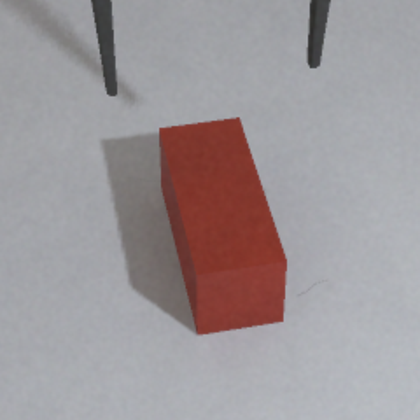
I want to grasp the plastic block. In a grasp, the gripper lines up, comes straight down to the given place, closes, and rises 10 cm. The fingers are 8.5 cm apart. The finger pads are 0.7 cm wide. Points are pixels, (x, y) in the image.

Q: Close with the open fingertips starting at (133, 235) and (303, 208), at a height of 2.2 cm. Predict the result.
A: It's held firmly, and lifts cleanly.
